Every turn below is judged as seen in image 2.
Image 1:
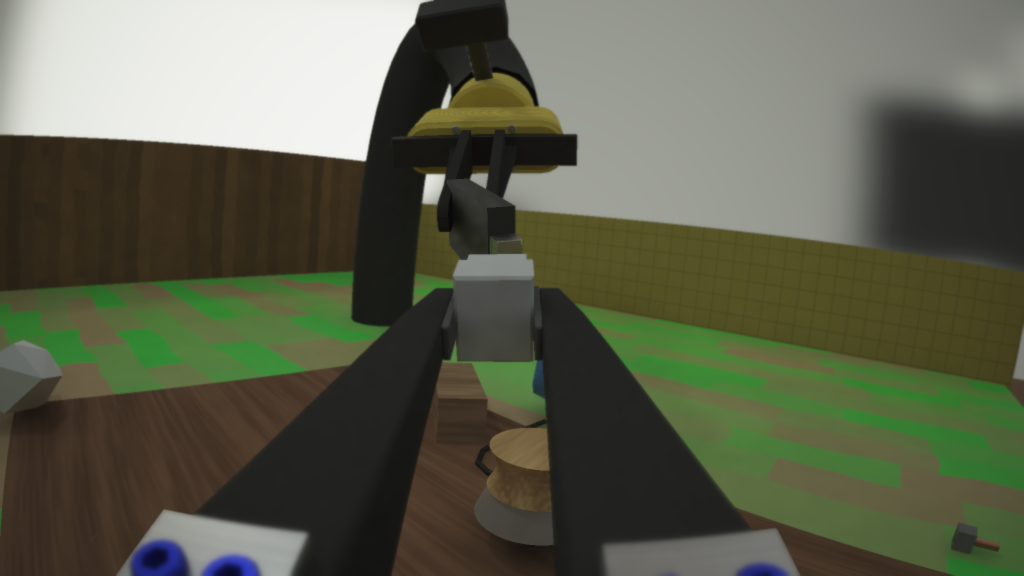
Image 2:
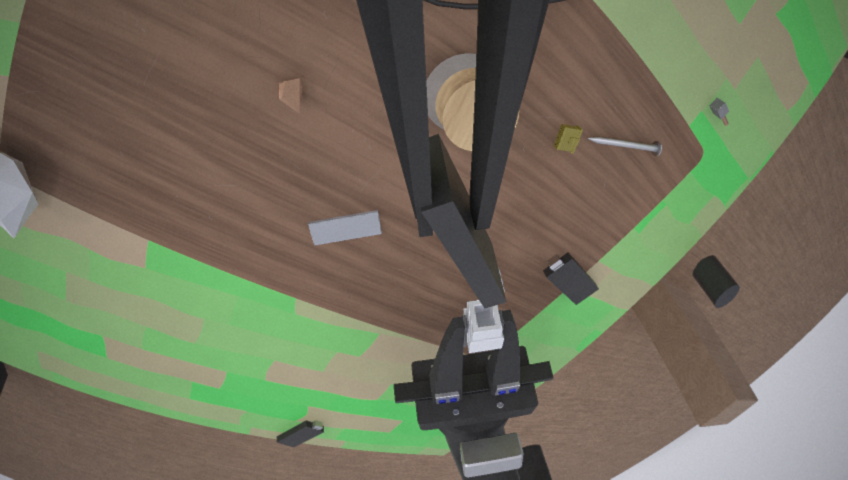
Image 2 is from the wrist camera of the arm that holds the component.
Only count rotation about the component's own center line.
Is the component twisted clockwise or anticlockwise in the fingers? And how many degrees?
0.1° clockwise
